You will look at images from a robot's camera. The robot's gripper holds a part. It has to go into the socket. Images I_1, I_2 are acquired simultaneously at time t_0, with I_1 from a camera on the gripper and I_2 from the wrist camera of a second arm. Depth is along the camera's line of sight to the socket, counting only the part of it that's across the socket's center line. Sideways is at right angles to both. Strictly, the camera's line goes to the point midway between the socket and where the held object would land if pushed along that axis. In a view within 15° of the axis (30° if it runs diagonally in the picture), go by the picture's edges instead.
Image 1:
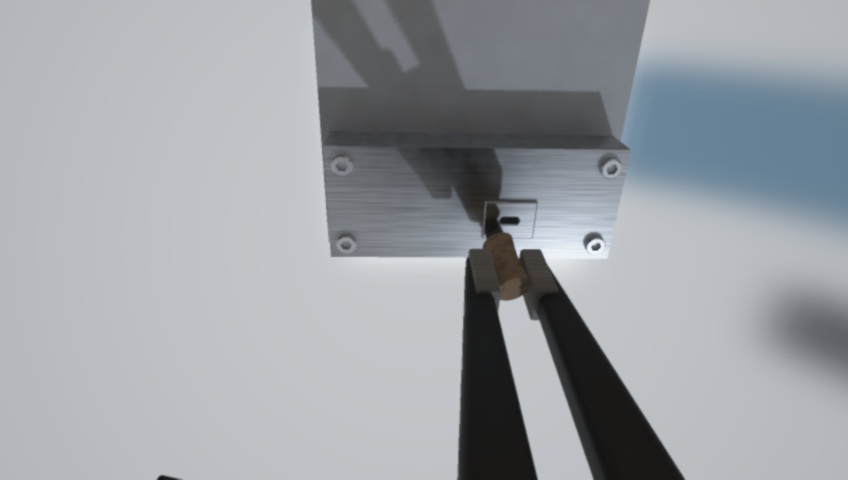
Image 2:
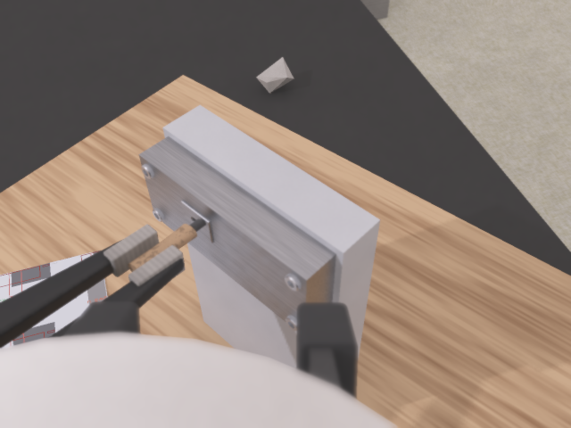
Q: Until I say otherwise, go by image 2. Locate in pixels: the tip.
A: (201, 221)

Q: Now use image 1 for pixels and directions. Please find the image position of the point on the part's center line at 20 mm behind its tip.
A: (505, 265)

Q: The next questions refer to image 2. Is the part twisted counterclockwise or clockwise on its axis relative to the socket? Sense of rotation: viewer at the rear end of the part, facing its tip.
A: counterclockwise

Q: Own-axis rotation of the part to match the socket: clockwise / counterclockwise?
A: clockwise

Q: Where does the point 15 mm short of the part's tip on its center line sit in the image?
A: (171, 243)

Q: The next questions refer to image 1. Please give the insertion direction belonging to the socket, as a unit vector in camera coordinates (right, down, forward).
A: [-0.03, -0.47, 0.88]

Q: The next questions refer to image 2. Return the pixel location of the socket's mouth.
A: (196, 222)

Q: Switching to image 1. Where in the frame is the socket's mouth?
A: (509, 221)

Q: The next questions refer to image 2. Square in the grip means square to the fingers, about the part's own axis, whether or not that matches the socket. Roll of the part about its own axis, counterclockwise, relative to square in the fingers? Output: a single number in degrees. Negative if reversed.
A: 29

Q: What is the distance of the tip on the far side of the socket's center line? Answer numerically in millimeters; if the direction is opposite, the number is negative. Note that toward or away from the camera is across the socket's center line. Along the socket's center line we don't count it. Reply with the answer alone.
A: -6.3

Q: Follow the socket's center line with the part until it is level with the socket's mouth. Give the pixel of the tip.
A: (202, 221)

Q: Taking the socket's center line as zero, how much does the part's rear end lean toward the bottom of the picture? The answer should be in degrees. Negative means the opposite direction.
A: 0

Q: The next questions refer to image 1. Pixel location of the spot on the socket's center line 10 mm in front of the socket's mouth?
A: (515, 235)

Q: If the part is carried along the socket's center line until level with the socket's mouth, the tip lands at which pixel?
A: (494, 233)

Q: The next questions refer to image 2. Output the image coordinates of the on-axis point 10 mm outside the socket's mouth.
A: (177, 236)

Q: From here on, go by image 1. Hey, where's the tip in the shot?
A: (494, 233)
